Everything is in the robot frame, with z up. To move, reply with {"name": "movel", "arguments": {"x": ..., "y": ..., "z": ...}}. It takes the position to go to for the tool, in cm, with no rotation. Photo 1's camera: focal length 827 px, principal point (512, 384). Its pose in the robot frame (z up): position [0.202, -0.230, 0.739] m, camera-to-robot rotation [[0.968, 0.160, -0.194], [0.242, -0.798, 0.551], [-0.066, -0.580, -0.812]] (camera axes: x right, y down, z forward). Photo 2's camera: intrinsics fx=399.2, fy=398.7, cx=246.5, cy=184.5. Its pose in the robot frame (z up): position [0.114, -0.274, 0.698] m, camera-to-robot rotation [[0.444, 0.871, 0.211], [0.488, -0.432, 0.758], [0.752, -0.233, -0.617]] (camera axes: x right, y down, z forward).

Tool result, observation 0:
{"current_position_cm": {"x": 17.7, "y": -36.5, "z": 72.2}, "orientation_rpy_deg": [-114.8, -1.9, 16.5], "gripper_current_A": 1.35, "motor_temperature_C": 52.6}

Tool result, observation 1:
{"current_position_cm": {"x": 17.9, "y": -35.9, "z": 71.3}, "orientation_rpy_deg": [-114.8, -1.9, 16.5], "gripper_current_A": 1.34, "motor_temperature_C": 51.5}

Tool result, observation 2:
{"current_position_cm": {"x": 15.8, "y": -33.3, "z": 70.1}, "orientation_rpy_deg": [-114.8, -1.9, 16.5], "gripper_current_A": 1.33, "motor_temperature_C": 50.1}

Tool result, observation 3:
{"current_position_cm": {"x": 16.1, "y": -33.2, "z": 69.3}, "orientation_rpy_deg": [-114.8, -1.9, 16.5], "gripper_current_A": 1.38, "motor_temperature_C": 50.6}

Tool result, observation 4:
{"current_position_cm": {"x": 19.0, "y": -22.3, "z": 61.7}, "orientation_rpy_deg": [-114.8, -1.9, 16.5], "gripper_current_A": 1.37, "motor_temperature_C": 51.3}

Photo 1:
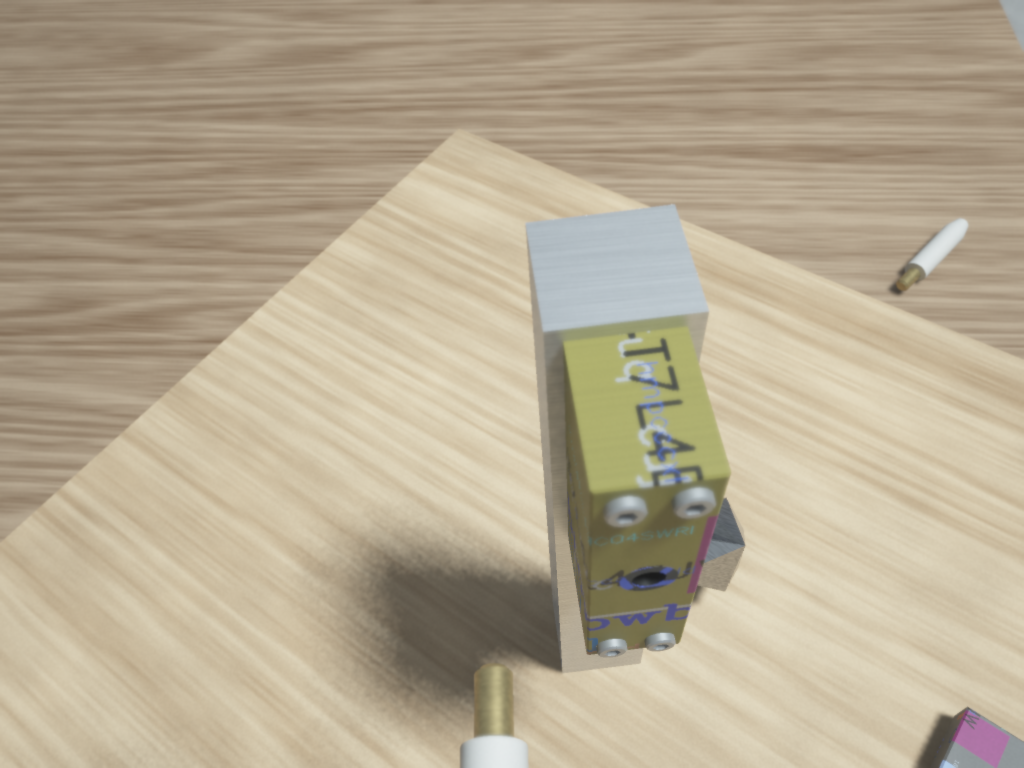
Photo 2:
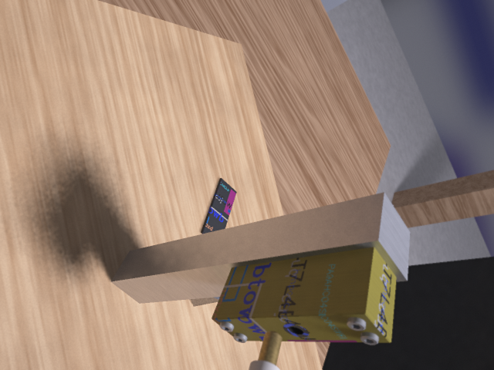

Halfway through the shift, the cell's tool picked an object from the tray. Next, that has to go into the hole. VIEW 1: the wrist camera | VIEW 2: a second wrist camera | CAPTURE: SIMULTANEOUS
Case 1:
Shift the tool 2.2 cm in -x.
{"name": "movel", "arguments": {"x": 16.8, "y": -22.3, "z": 61.7}}
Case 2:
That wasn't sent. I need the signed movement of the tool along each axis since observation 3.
{"x": 2.9, "y": 10.9, "z": -7.6}
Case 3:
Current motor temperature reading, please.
51.3 C
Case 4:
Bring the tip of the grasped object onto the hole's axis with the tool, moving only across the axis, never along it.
{"name": "movel", "arguments": {"x": 21.5, "y": -21.4, "z": 60.4}}
